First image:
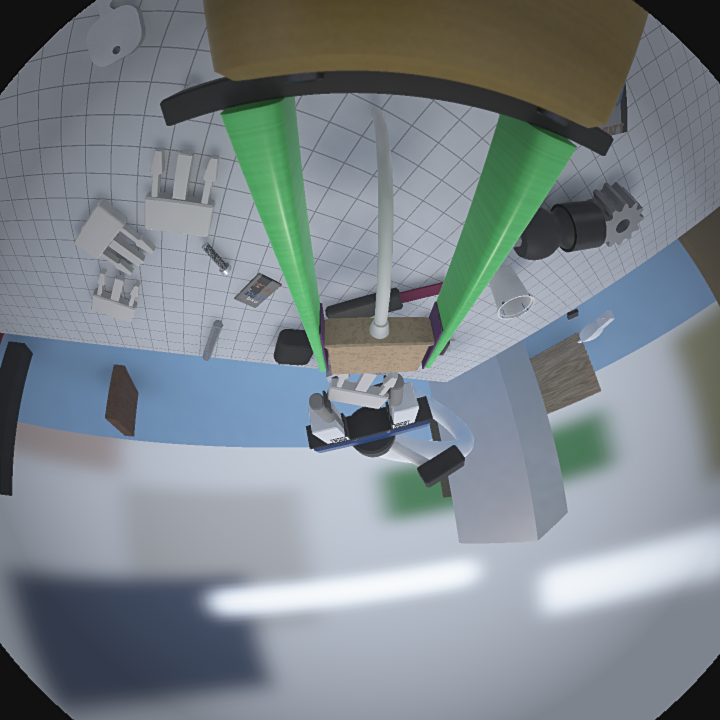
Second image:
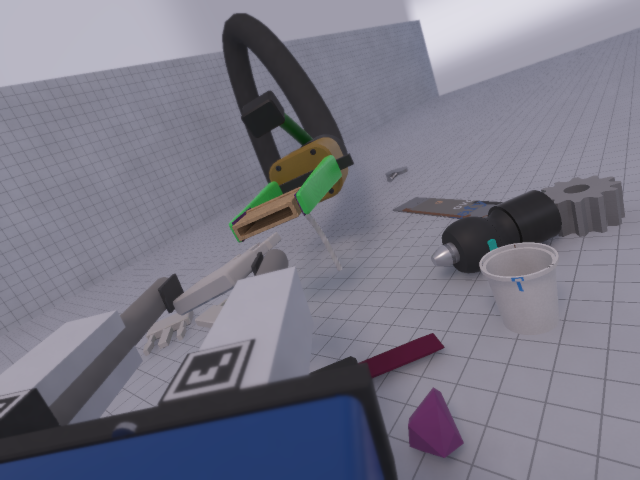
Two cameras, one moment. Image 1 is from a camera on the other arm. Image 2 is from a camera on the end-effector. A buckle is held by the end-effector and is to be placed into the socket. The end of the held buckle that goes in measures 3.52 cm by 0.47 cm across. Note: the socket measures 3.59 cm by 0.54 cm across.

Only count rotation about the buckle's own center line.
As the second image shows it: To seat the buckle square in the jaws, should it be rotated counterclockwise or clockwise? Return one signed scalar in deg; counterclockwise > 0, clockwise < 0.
-19
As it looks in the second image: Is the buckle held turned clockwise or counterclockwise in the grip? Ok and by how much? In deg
19 degrees counterclockwise
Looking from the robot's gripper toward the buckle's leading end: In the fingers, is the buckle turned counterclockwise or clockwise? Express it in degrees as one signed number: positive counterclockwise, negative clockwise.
19
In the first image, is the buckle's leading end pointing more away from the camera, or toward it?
Toward
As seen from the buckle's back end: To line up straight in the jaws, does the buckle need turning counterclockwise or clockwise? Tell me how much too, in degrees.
19 degrees clockwise
